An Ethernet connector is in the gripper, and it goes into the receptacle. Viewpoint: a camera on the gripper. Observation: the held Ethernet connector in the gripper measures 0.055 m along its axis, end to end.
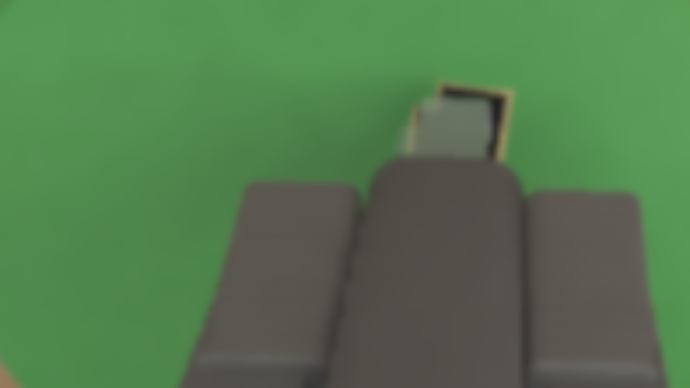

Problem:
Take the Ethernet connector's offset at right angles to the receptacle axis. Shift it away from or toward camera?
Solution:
Away
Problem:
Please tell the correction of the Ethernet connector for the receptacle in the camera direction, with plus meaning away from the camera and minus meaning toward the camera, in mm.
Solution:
+1.6 mm
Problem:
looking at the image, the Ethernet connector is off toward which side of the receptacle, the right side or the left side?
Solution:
the left side
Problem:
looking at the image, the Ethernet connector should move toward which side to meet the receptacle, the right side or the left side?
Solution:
the right side
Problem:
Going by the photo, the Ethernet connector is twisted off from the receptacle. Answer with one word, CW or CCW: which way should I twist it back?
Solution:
CW
